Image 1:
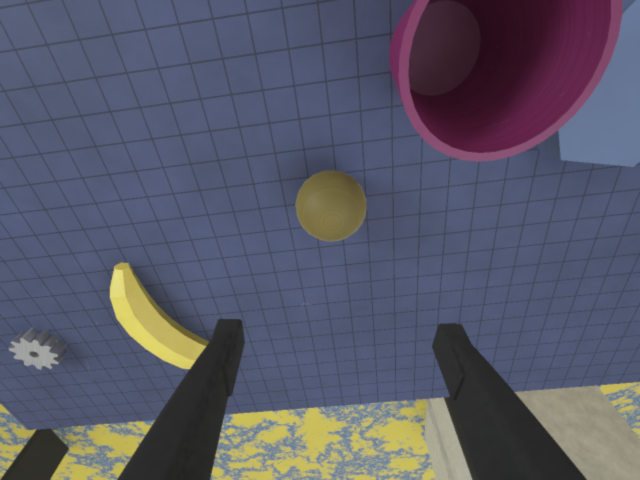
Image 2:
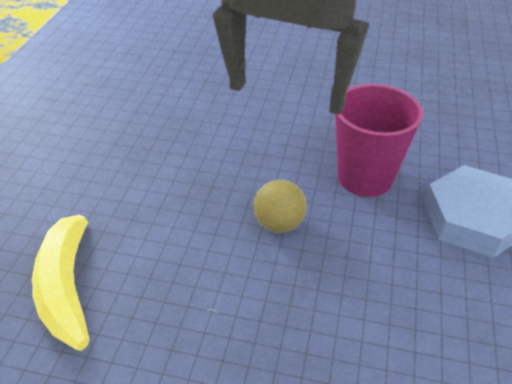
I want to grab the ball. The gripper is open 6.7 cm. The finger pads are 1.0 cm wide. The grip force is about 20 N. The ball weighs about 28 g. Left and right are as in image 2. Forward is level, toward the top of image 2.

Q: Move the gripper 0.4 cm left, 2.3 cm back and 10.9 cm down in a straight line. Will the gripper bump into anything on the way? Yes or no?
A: No
